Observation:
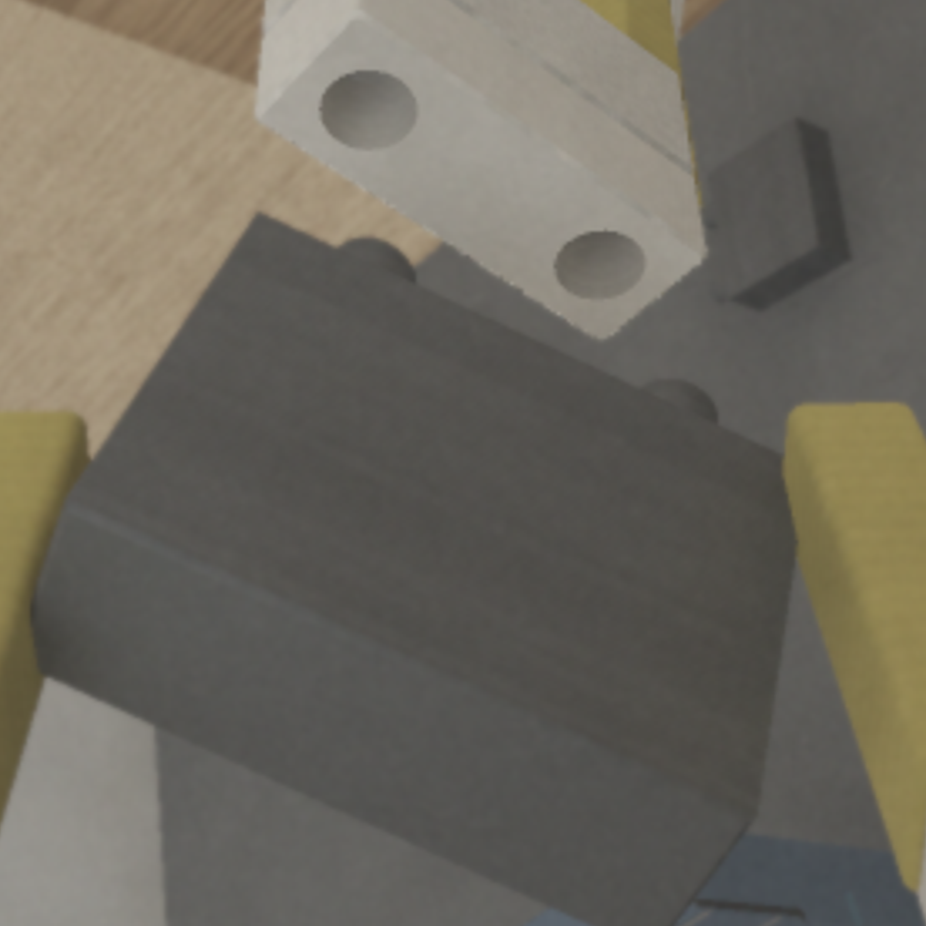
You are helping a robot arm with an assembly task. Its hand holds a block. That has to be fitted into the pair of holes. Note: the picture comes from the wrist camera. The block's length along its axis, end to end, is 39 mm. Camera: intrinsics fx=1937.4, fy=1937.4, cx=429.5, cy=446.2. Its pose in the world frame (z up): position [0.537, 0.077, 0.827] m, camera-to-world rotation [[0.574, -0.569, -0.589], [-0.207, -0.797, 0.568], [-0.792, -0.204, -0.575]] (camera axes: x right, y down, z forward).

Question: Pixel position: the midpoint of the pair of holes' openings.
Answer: (488, 191)
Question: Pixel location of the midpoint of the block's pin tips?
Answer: (524, 342)
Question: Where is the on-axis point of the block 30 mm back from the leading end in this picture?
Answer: (414, 627)
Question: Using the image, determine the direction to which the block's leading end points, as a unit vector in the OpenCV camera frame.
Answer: [0.24, -0.56, 0.79]
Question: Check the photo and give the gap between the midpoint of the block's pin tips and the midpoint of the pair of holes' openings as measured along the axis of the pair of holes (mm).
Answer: 15 mm
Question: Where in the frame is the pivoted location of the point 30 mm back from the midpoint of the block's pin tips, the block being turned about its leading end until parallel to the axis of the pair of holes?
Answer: (545, 708)
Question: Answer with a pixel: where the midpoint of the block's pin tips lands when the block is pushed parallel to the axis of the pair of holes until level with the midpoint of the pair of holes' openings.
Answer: (516, 200)
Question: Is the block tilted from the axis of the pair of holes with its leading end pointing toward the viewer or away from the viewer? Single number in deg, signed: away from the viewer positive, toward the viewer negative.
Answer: 11.8
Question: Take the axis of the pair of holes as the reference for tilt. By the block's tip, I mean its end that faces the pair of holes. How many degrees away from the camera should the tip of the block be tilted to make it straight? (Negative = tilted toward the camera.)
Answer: -11.8°
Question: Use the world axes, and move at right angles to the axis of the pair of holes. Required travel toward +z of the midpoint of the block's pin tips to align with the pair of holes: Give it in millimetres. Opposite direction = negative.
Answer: 2
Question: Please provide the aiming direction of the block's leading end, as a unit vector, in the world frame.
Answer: [-0.01, 0.85, -0.53]
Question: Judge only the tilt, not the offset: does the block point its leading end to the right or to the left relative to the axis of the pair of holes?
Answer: Right
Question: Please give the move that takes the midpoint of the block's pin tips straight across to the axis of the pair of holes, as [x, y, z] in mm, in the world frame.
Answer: [-0.5, 0.5, 2.1]
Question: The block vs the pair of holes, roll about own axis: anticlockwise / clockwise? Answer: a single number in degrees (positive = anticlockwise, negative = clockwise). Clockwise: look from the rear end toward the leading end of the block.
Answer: 20.5
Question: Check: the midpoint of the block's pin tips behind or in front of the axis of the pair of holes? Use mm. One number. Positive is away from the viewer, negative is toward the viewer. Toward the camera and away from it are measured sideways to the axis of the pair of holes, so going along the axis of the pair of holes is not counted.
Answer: 1
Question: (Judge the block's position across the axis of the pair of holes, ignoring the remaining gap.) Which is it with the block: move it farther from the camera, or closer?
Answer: Move it closer to the camera, 1 mm.
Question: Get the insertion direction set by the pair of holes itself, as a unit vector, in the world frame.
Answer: [0.00, 0.97, -0.25]
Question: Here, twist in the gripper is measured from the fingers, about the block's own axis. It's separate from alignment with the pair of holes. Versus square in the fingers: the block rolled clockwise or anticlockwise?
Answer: Clockwise
